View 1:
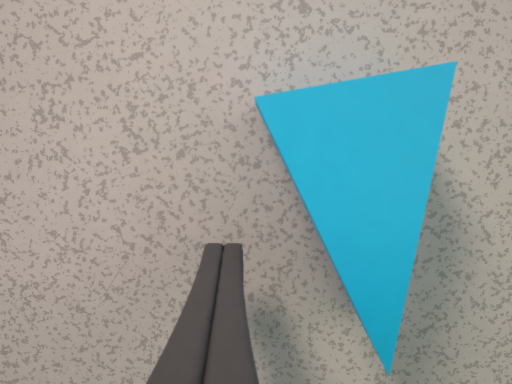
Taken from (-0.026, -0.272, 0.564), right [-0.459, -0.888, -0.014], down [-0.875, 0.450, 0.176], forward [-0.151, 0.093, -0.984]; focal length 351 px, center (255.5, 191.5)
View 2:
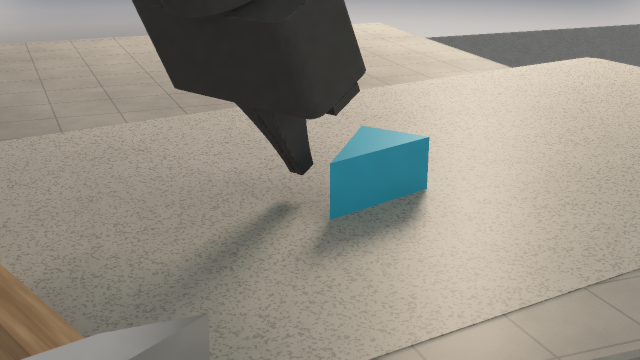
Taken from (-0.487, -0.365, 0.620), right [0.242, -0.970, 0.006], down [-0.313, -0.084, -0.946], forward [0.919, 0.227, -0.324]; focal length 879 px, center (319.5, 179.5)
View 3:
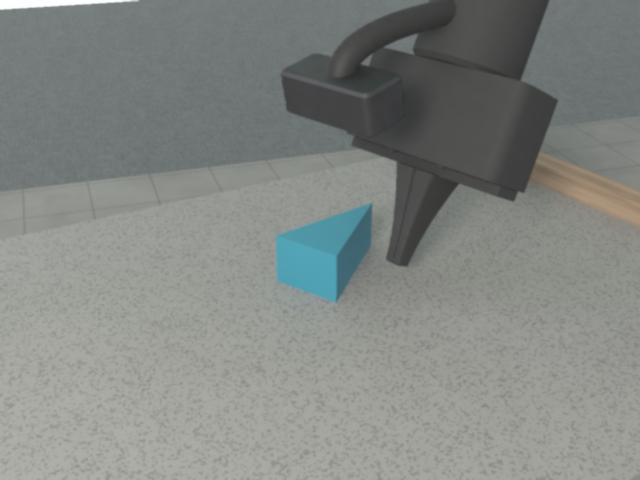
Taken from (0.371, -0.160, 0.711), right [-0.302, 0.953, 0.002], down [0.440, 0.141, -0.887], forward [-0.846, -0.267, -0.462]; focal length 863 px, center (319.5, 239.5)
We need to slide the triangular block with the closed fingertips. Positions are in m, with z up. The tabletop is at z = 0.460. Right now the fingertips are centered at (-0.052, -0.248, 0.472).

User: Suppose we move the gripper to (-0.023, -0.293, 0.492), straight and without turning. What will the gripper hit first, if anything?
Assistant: The triangular block

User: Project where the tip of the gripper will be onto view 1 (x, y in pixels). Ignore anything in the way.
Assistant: (350, 62)

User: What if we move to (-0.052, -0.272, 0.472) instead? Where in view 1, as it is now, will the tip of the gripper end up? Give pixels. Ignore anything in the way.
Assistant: (303, 215)
